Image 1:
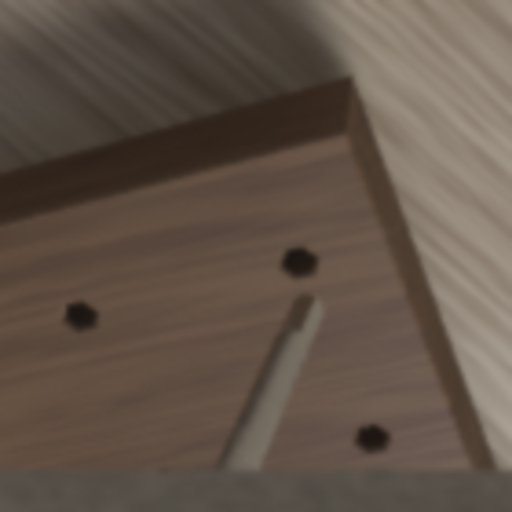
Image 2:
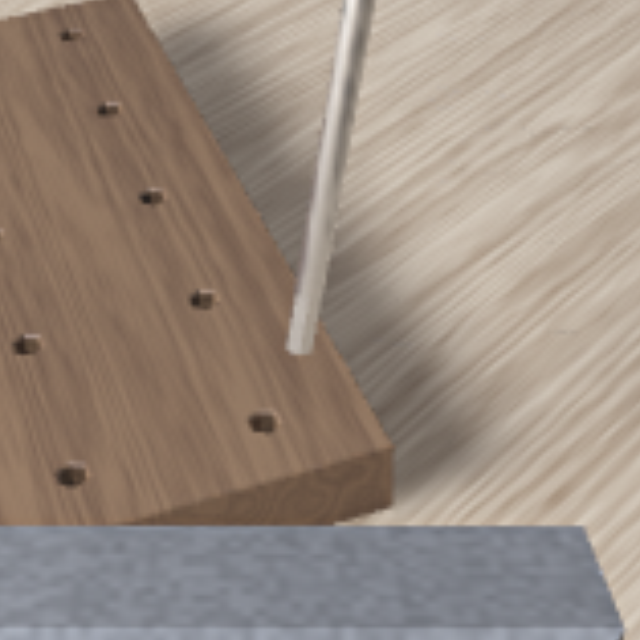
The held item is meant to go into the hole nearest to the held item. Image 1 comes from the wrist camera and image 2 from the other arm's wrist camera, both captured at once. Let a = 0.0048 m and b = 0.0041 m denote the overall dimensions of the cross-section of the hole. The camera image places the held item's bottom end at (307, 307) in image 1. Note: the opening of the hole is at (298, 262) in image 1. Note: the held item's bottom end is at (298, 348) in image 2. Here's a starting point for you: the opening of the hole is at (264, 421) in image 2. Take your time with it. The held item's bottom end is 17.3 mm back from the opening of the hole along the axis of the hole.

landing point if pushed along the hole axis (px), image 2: (301, 431)
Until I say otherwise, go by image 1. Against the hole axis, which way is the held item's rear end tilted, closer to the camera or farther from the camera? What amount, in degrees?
closer, 9 degrees
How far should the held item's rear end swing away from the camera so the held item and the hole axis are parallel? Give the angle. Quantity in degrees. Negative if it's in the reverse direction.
9
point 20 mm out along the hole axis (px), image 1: (285, 357)
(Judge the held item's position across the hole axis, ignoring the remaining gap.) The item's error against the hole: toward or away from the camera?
Toward
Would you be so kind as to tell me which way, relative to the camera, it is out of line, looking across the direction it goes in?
Toward the camera
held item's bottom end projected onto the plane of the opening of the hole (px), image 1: (318, 226)
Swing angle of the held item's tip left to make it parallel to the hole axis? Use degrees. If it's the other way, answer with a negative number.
8
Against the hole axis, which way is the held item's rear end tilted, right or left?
left
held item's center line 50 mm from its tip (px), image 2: (355, 26)
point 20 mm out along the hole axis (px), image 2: (259, 325)
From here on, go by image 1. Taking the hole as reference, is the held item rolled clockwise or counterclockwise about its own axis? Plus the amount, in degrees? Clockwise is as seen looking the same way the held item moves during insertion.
Can't tell exactly from this view: probably between 45 degrees clockwise and 12 degrees clockwise. I'd look again from closer, or from another side.
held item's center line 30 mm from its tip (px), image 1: (251, 434)
